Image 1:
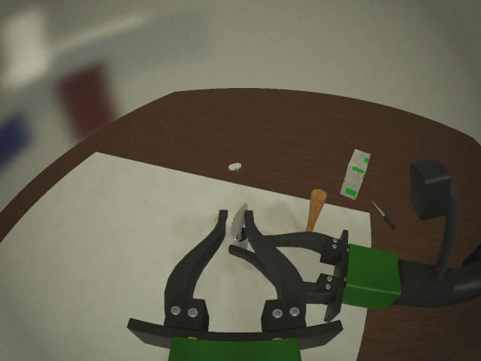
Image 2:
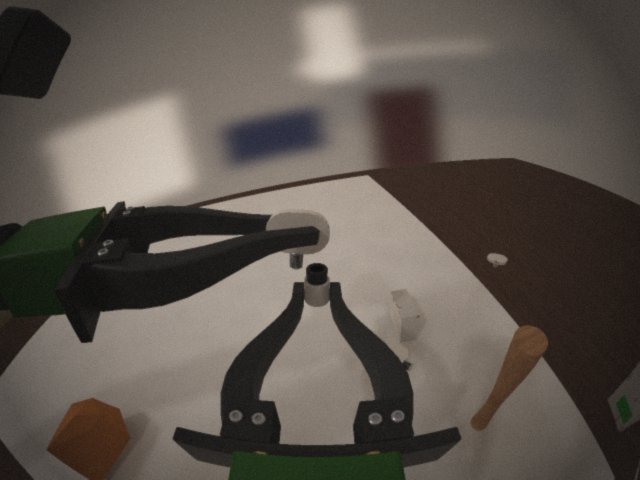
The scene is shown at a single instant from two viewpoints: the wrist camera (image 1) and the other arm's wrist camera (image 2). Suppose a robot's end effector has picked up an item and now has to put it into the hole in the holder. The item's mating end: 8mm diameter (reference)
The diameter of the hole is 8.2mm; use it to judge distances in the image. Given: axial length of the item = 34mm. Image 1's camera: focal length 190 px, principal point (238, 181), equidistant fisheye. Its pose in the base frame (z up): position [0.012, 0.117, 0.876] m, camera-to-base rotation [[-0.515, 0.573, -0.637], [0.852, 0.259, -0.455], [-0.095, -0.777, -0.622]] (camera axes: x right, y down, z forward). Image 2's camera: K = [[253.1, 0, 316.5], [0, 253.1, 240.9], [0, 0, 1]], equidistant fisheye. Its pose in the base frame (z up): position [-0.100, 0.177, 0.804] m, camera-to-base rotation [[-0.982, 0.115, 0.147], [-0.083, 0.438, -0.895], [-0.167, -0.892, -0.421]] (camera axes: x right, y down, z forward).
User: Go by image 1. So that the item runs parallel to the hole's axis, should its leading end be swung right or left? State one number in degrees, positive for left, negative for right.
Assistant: -1

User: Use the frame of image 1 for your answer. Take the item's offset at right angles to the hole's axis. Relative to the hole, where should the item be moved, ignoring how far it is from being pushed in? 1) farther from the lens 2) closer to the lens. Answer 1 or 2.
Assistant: 1

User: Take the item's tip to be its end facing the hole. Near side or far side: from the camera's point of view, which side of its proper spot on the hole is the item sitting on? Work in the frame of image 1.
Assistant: Near side

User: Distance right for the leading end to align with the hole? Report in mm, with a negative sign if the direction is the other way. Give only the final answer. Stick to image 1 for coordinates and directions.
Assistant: 3.0

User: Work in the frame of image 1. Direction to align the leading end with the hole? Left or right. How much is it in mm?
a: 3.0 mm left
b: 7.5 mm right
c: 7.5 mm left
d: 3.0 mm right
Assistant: d

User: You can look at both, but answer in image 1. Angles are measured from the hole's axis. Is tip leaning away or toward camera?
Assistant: toward

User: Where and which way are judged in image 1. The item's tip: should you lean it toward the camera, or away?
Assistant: away
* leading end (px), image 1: (237, 238)
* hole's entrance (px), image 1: (240, 230)
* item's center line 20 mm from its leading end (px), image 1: (237, 220)
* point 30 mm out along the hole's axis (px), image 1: (240, 206)
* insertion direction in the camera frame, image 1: [0.01, 0.86, 0.51]
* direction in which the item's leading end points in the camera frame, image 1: [-0.01, 0.90, 0.43]
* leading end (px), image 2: (295, 266)
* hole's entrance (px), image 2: (316, 268)
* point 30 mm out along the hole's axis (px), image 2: (316, 220)
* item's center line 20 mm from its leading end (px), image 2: (297, 234)
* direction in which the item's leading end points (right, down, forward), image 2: [-0.09, 0.90, 0.42]
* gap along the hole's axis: 3.0 mm
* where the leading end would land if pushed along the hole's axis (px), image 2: (296, 270)
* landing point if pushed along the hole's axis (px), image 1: (237, 240)

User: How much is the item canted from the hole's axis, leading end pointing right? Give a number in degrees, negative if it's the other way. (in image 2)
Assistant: -5

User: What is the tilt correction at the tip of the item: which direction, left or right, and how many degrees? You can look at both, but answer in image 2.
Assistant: Right, 5°
